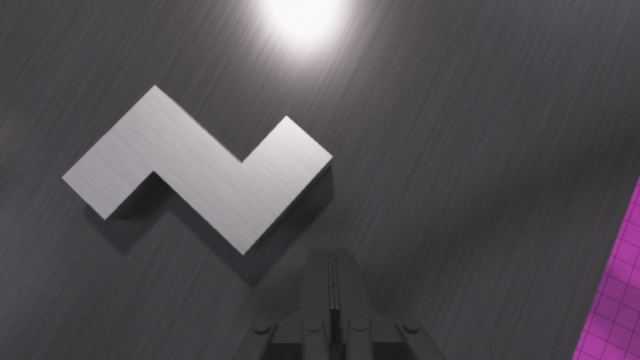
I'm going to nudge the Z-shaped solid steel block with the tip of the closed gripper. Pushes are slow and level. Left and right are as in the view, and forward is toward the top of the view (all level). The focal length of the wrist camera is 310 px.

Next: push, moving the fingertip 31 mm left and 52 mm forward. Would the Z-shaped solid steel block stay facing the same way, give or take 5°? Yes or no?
No

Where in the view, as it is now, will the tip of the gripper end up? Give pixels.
[262, 152]

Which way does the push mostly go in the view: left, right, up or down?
up
